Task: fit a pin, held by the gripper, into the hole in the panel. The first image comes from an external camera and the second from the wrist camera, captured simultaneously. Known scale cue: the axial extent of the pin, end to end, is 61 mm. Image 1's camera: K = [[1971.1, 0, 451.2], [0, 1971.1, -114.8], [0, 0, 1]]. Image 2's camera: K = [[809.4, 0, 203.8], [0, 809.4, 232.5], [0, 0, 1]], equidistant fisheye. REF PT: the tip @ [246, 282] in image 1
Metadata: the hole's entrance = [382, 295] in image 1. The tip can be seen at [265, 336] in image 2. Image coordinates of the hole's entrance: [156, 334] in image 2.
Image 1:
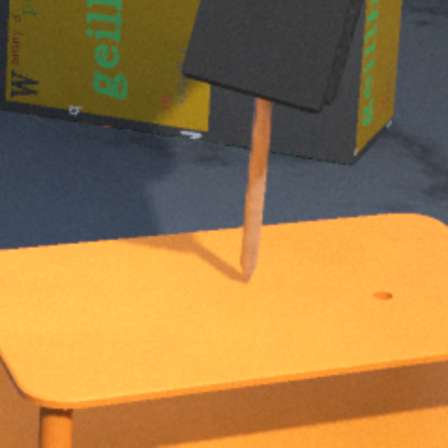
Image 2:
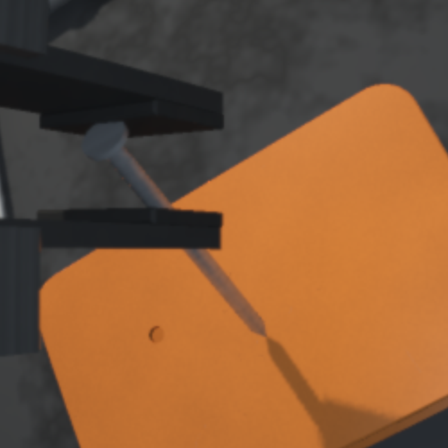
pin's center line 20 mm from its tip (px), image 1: [255, 195]
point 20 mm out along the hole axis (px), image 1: [391, 187]
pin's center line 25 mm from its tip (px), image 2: [212, 270]
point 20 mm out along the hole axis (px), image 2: [105, 321]
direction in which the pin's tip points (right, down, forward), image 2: [0.42, 0.54, 0.73]
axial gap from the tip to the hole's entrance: 0.2 mm
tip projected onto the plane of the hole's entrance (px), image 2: [266, 336]
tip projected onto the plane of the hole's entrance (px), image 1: [246, 283]
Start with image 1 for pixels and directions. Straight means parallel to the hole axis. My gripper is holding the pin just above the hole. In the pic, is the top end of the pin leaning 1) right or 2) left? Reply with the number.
1
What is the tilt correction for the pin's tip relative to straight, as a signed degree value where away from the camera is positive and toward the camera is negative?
-20°
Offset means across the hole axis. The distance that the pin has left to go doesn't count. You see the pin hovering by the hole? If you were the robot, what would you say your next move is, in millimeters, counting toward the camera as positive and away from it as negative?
+1.7 mm
